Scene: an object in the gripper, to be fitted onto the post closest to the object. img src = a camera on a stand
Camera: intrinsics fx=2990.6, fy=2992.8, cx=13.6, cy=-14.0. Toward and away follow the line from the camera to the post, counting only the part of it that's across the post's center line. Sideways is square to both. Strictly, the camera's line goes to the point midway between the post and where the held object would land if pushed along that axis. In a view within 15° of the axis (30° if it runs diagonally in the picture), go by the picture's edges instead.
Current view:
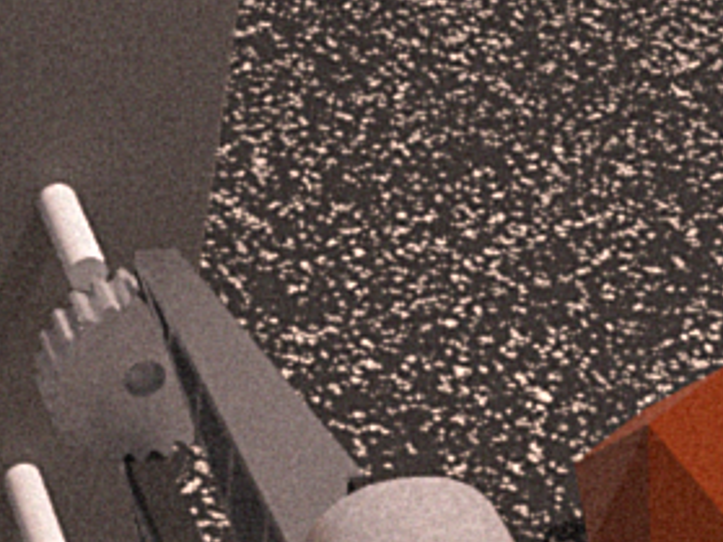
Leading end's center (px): (130, 350)
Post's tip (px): (88, 273)
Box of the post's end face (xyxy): [68, 256, 107, 290]
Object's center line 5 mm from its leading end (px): (139, 368)
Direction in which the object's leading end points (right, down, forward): [-0.23, -0.46, 0.86]
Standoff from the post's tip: 22.2 mm
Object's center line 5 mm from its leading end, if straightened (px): (138, 367)
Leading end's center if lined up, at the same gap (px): (119, 347)
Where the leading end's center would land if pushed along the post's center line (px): (98, 277)

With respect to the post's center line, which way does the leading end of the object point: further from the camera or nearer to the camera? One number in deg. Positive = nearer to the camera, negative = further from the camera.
+2

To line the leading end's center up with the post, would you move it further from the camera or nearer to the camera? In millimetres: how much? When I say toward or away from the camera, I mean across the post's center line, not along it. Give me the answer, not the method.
1.5 mm nearer

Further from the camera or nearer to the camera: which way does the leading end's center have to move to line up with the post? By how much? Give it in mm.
1.5 mm nearer
